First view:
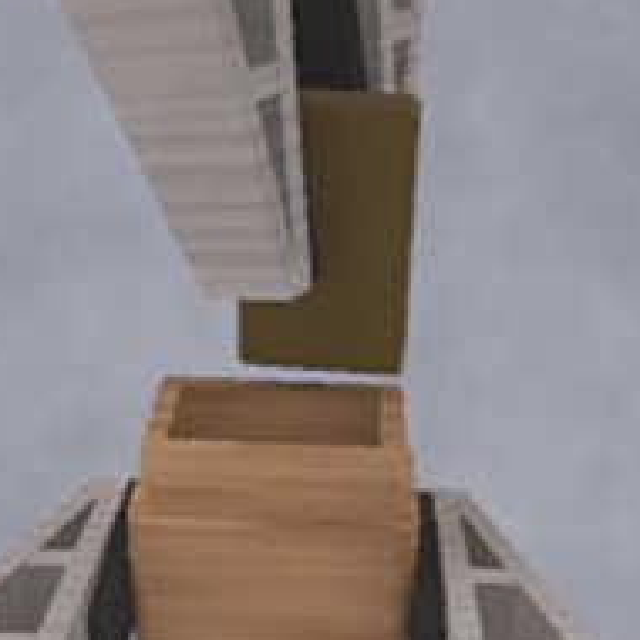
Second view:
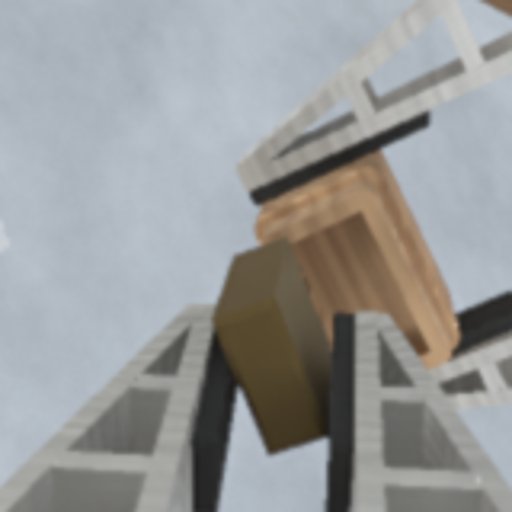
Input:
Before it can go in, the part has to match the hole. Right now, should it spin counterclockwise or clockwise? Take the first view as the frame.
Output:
counterclockwise
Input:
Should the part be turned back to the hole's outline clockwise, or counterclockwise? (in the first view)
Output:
counterclockwise
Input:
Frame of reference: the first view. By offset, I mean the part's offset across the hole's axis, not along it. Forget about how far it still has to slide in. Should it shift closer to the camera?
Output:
Yes
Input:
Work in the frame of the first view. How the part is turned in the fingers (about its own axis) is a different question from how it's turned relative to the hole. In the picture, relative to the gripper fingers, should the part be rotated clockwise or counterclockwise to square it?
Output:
It should be rotated clockwise.
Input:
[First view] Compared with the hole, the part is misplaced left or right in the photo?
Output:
Right
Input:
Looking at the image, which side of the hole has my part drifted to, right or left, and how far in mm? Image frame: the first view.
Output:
Right, 4 mm
